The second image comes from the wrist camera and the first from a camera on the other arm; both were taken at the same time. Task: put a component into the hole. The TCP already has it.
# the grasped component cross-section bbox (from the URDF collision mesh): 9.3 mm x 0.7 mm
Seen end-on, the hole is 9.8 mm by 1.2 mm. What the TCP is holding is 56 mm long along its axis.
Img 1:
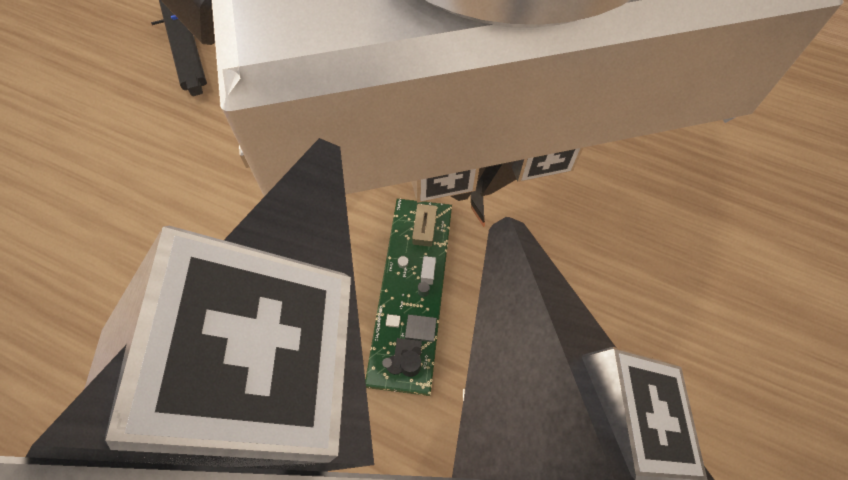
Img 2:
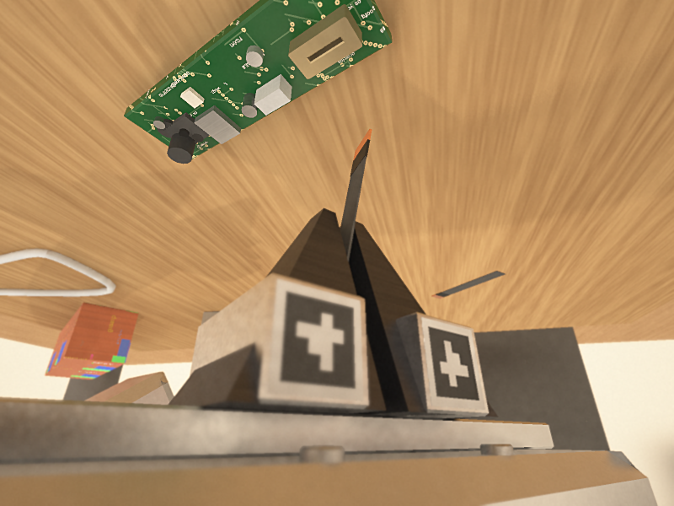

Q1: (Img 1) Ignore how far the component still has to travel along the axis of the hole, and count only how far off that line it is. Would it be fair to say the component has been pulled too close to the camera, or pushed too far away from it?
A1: pulled

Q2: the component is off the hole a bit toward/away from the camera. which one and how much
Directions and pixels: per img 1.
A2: toward, 1.3 mm
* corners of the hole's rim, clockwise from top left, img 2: (307, 58), (340, 37), (343, 41), (310, 62)
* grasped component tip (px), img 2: (363, 140)
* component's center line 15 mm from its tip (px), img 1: (476, 200)

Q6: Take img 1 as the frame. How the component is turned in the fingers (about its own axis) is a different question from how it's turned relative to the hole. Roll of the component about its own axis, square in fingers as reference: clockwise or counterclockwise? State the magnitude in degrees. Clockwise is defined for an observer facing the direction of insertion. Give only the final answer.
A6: 15° counterclockwise
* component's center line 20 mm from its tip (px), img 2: (352, 196)
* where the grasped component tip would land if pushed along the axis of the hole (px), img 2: (362, 111)
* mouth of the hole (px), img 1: (424, 222)

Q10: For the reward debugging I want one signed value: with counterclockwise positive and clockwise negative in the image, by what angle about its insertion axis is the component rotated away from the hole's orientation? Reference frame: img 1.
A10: 35°
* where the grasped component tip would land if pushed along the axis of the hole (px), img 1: (475, 231)

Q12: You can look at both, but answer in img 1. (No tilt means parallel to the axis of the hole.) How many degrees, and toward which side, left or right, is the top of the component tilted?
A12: 7 degrees, left

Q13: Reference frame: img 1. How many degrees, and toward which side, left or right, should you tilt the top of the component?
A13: 7 degrees, right
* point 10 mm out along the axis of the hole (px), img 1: (425, 209)

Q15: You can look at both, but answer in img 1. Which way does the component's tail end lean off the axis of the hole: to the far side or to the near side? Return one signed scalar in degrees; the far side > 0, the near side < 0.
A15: -7

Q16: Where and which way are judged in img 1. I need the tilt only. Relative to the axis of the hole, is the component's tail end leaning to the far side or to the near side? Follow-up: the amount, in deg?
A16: 7° to the near side
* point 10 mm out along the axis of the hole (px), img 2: (324, 77)
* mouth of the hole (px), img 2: (324, 50)
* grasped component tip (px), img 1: (478, 217)
